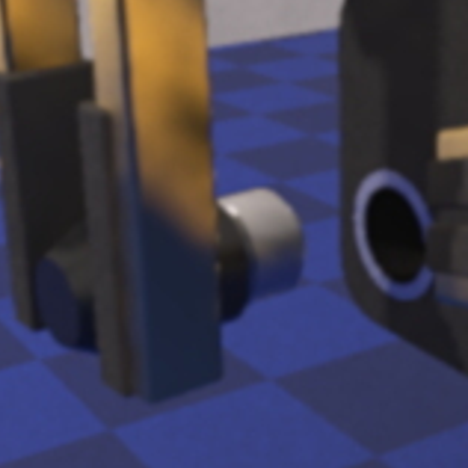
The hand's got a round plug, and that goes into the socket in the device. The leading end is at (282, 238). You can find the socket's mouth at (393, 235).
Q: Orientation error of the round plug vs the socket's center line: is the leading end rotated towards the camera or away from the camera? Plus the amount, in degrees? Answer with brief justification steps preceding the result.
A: If it were straight, the round plug would be seen about 60° from end-on
It's seen about 56° from end-on
Its back end leans 60 - 56 = 4° towards the camera, so its leading end points away from the camera
=> Away, 4°
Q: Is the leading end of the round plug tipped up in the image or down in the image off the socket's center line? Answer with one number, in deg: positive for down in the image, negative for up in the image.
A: -2
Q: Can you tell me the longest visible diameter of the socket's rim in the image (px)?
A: 103 px
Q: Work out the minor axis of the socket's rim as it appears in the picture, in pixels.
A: 59 px
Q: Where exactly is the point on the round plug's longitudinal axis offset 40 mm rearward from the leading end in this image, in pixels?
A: (63, 301)
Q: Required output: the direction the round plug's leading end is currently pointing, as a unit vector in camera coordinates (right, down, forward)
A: [0.82, -0.22, 0.53]
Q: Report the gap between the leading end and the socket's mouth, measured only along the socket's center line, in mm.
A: 22.5 mm
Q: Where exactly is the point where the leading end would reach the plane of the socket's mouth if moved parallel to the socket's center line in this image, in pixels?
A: (393, 210)
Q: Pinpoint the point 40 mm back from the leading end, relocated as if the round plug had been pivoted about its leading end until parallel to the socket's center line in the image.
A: (54, 294)
